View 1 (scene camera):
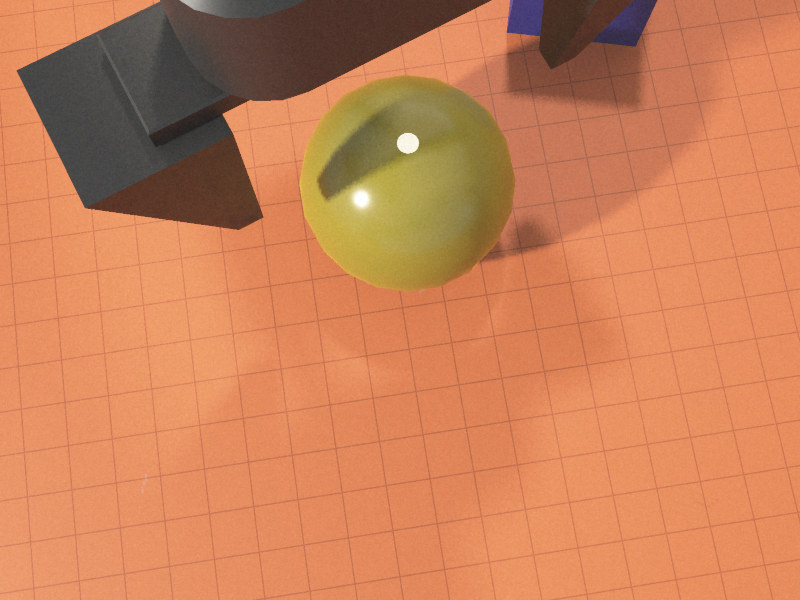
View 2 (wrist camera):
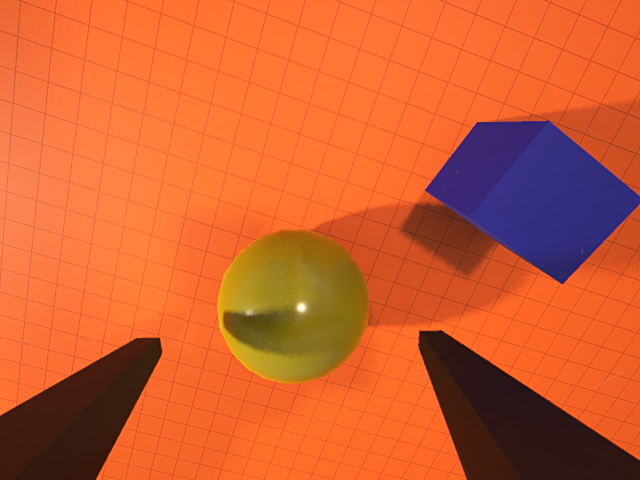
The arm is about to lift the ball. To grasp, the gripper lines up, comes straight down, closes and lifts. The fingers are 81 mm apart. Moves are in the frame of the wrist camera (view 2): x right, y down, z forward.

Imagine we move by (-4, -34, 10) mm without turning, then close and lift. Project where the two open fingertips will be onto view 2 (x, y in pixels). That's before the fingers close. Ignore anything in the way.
(162, 236) and (398, 230)

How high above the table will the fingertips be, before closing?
39 mm

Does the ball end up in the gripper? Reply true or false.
false
